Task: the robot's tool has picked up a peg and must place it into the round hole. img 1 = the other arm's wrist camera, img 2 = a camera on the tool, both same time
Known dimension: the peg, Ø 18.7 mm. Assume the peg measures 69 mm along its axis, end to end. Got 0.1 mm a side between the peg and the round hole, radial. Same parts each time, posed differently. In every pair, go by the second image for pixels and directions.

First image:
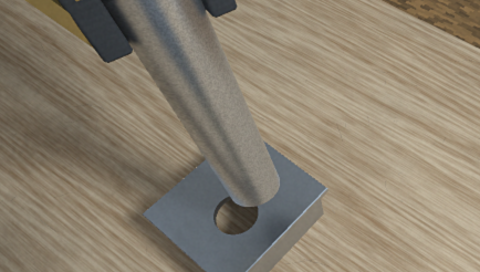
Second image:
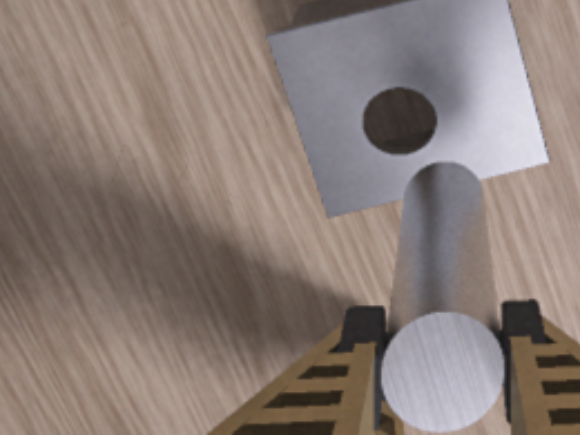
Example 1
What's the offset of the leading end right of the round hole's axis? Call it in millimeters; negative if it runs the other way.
12.3

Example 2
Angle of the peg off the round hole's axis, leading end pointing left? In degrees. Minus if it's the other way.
0

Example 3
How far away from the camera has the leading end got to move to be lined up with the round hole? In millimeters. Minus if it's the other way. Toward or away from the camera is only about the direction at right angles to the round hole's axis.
-6.7
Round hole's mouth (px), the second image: (399, 121)

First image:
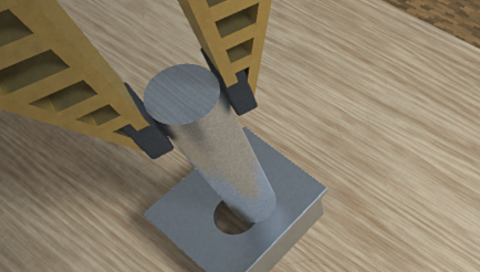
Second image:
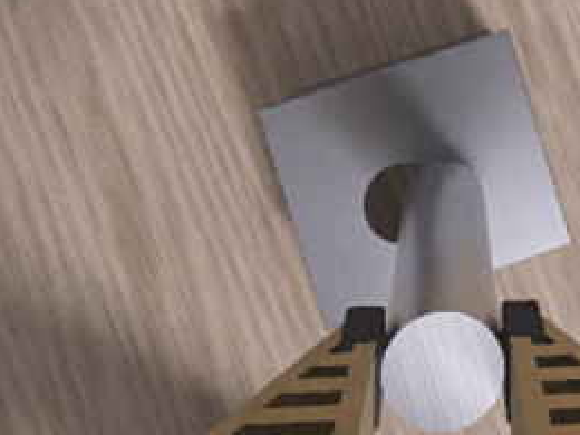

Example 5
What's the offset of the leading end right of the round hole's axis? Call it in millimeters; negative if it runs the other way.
9.0

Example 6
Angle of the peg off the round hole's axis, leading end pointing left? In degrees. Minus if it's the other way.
-1

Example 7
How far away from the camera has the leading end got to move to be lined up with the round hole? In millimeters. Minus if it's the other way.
0.3
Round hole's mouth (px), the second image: (404, 203)
